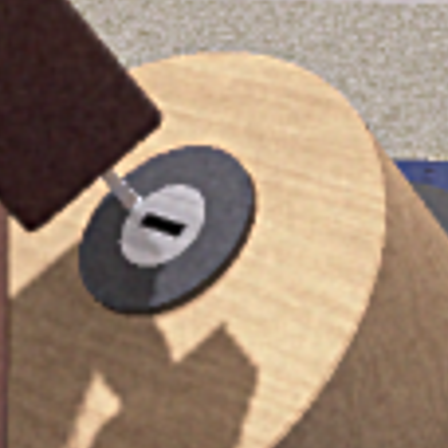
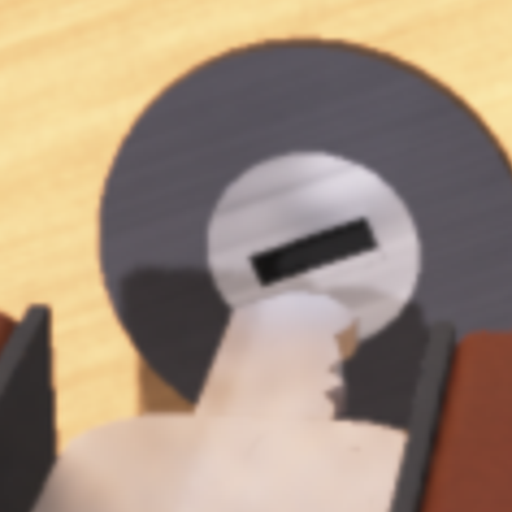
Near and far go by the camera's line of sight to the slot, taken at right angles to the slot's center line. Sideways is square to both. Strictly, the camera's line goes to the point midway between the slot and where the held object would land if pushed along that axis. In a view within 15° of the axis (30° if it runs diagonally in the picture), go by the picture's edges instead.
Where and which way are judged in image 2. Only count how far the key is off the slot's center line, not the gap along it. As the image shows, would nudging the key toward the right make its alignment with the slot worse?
Yes
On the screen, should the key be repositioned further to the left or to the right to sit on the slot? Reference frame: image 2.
It should be repositioned further to the left.
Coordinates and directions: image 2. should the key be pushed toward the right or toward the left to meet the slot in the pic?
toward the left
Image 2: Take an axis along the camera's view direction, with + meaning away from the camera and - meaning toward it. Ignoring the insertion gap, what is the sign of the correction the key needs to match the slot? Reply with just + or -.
-
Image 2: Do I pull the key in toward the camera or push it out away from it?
Pull it in toward the camera, 0.8 mm.
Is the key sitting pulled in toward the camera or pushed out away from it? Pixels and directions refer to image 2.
Pushed out away from the camera, 0.8 mm.
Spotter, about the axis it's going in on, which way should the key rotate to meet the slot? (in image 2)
Counterclockwise
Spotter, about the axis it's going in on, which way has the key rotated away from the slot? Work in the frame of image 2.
Clockwise
